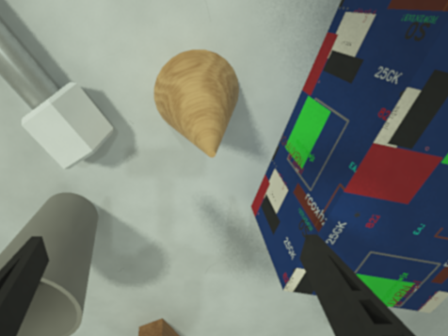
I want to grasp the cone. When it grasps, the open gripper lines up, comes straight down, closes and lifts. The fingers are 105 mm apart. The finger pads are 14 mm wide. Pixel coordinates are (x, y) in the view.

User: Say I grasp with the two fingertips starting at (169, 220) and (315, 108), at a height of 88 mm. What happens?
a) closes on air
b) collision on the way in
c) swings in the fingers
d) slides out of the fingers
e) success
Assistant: a
